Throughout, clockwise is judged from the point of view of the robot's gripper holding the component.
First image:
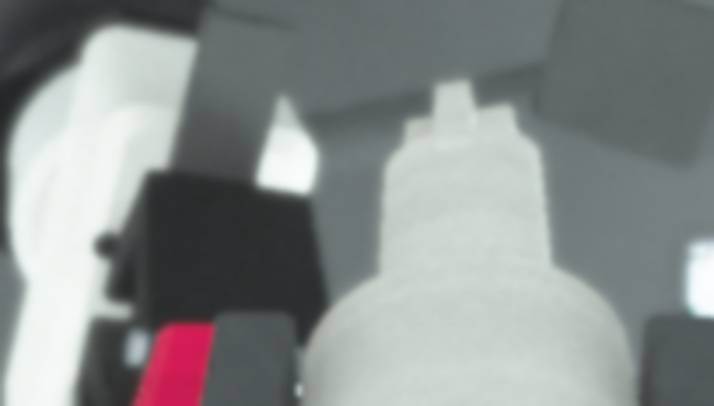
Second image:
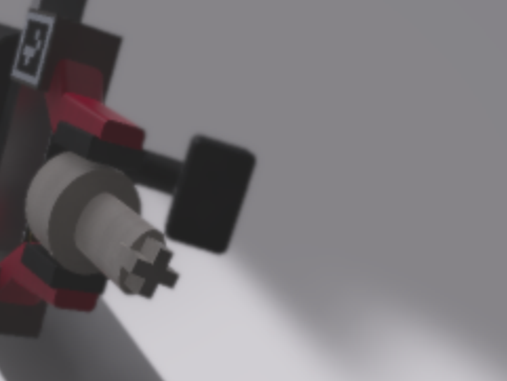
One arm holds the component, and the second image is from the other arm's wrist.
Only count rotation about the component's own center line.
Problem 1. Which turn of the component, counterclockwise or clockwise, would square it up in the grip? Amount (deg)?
clockwise, 10°
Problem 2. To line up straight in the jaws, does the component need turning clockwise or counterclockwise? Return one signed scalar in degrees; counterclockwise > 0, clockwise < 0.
-10
